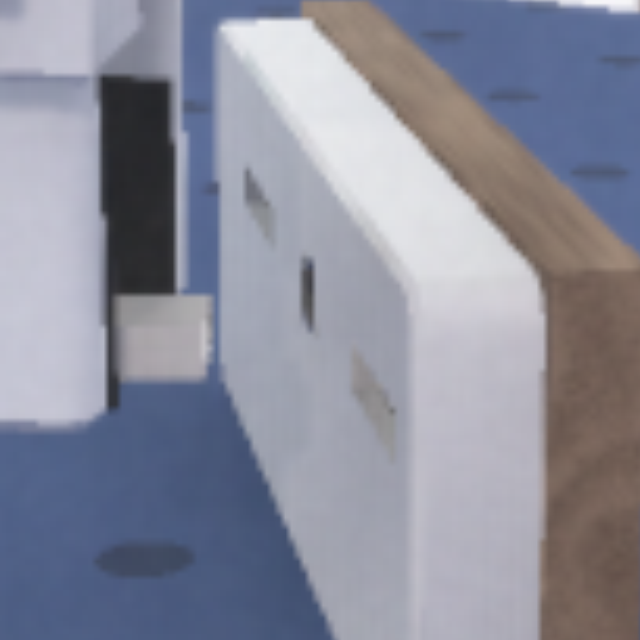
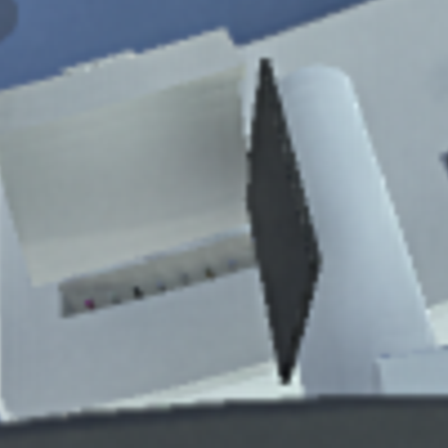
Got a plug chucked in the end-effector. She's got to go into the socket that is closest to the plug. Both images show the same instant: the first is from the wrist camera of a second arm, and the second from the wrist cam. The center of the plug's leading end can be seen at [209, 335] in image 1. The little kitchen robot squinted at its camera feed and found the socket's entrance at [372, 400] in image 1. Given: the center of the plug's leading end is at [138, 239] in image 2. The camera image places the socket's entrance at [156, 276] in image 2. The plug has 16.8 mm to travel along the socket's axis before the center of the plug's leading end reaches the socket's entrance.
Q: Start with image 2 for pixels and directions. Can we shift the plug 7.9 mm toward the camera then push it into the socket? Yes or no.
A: No. That move goes the wrong way. Swing the plug's rear end 9 degrees left, pivoting on its leading end. Turn it 9 degrees clockwise, as seen from its rear end. Move the plug 7.9 mm away from the camera. Then guide it straight in.
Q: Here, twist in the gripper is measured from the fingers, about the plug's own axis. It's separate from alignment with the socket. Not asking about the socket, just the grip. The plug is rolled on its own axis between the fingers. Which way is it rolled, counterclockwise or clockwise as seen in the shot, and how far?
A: Counterclockwise, 12°
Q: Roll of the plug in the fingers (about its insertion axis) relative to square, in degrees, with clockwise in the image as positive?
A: -12°
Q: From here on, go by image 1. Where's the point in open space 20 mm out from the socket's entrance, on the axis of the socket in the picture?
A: [181, 413]
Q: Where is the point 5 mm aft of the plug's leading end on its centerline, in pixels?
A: [160, 336]
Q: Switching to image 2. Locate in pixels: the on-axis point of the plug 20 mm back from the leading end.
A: [112, 111]
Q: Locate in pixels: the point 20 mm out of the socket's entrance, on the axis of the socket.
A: [107, 176]
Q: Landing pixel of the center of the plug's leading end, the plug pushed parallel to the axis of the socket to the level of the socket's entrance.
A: [178, 321]
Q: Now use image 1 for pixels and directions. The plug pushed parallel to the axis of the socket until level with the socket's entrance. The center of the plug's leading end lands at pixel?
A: [369, 326]
